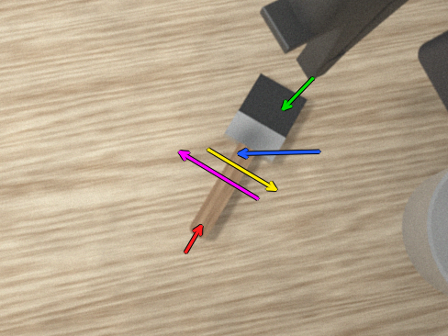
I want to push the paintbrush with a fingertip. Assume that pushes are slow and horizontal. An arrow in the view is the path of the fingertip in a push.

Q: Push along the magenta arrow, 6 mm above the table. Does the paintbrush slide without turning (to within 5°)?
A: No
